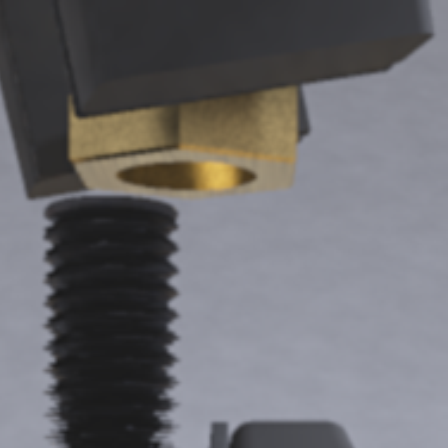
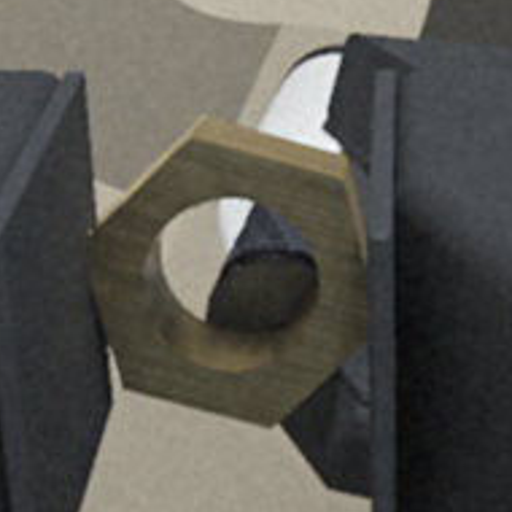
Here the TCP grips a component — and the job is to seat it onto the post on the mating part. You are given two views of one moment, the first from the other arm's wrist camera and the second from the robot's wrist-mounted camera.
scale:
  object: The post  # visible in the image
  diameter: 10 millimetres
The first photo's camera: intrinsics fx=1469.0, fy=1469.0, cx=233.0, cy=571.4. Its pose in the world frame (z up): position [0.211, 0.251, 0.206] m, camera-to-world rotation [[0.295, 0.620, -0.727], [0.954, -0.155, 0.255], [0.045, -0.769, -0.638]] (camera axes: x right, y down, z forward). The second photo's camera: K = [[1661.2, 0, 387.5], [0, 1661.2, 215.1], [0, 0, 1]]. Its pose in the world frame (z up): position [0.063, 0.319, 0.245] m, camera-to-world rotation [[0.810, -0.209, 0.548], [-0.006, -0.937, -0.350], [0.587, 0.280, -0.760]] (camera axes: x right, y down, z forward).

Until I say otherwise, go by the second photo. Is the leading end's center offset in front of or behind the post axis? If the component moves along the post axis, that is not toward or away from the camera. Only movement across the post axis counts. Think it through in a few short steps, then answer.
The second photo: leading end at (242, 252), post at (275, 328)
The first photo: leading end at (186, 176), post at (111, 208)
Let g be the gap along the axis, d the offset away from the second photo's camera, and s the offset to the right in the second photo
s ≈ -3.7 mm
In the second photo it looks -4.1 mm out along the axis: 0.29 g + 0.96 d + 0.05 s = -4.1
In the first photo it looks 2.4 mm out along the axis: 0.98 g - 0.03 d + 0.2 s = 2.4
Solving: g = 3.1 mm, d = -5.0 mm
Final answer: In front
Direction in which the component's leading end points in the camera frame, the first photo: [0.00, 1.00, 0.06]
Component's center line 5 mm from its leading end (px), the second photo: (236, 271)
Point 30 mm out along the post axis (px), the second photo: (227, 498)
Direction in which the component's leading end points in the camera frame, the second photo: [-0.01, -0.21, 0.98]
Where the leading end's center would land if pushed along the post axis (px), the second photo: (247, 241)
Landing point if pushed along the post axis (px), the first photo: (186, 217)
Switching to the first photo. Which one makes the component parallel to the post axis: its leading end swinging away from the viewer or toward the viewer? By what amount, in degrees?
Toward, 1°
